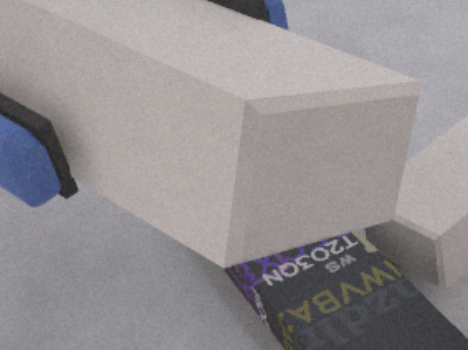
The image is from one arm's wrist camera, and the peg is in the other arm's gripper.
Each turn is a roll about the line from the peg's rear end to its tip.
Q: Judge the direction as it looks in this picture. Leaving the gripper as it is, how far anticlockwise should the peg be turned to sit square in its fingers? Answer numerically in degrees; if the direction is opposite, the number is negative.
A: 24

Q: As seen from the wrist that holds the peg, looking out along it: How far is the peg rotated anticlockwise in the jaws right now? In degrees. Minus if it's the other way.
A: 24

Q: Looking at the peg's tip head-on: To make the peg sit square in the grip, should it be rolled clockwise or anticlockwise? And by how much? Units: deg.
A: 24° anticlockwise
